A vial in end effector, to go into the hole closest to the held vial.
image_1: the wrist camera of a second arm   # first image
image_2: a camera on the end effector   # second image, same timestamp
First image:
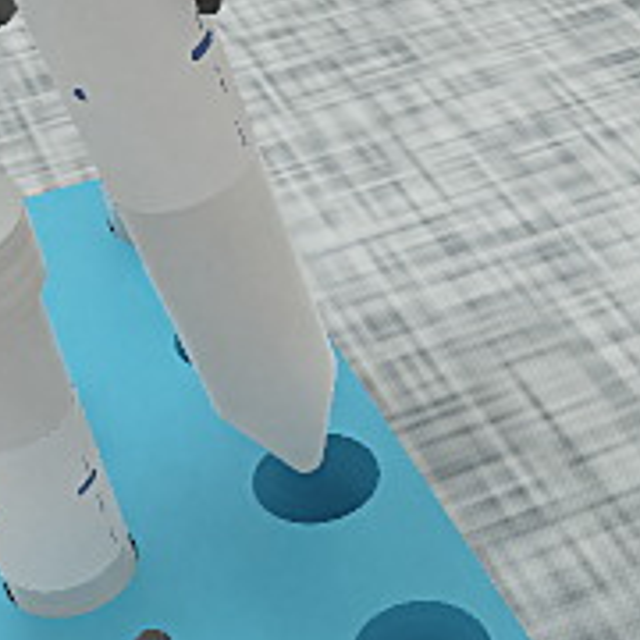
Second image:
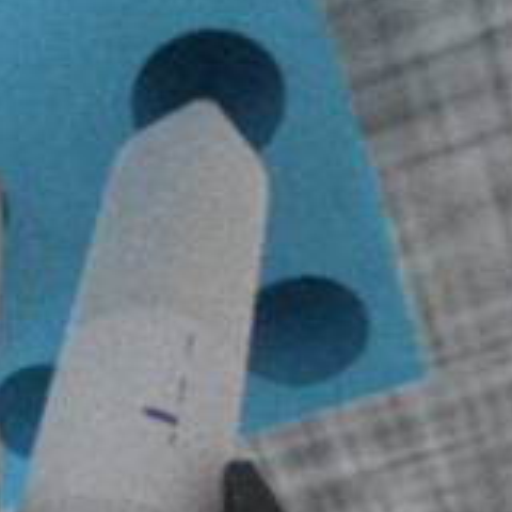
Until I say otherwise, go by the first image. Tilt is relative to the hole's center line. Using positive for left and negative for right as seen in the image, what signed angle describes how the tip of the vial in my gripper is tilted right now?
-9°

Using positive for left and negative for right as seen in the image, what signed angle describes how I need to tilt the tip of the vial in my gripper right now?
9°

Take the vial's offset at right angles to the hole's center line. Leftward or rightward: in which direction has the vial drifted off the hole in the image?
Leftward

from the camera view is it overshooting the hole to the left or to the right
to the left
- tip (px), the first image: (307, 460)
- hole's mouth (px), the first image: (316, 477)
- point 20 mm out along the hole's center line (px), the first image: (299, 387)
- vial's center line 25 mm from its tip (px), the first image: (260, 350)
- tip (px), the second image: (203, 116)
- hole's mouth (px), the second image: (208, 102)
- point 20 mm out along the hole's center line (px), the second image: (216, 175)
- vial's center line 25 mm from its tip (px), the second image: (182, 216)
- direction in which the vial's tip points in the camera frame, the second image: [0.16, -0.70, 0.69]
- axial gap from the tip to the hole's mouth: 4.0 mm
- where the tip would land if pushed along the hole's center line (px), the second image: (201, 103)
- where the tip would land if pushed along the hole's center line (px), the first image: (310, 477)
